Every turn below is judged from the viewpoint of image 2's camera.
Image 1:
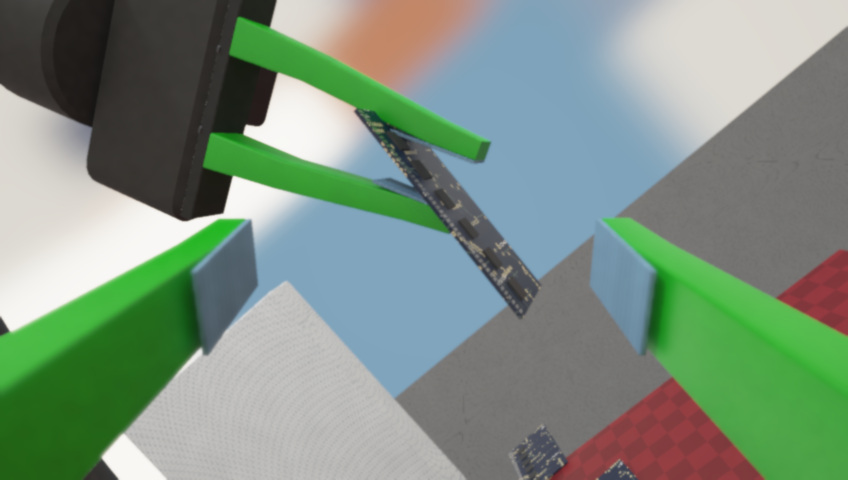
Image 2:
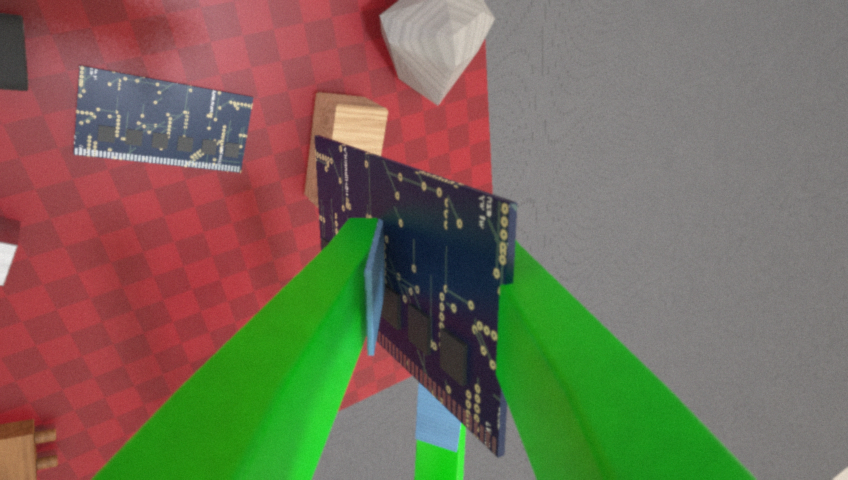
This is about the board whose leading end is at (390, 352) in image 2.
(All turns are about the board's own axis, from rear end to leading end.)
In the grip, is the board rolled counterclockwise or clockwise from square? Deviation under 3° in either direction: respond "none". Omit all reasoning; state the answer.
counterclockwise
